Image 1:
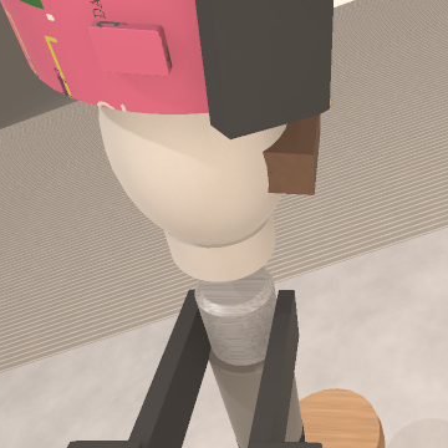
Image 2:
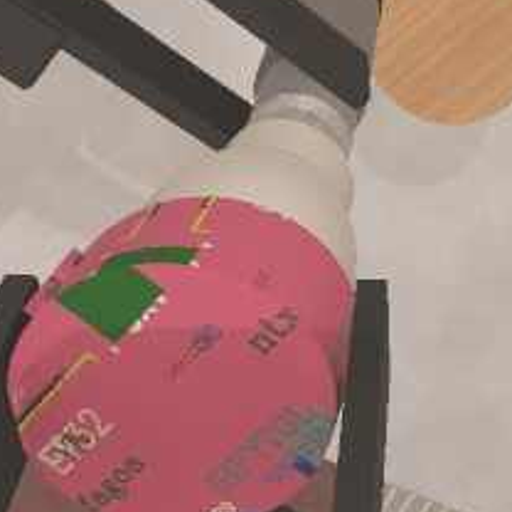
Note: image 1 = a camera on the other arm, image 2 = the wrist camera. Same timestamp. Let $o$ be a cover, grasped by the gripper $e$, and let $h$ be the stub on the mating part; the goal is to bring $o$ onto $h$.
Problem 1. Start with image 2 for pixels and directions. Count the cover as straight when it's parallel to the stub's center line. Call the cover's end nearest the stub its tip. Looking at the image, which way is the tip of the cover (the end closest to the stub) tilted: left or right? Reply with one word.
right

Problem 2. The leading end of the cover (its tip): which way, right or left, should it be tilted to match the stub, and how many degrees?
Left, 6.5°
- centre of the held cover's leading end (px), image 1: (224, 243)
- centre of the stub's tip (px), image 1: (233, 282)
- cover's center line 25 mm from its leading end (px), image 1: (206, 159)
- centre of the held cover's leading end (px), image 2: (288, 181)
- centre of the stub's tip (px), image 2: (296, 147)
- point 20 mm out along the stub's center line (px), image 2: (283, 198)
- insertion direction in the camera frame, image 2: [-0.01, -0.56, 0.83]
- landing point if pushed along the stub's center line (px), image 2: (296, 148)
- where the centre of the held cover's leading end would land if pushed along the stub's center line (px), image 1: (233, 282)
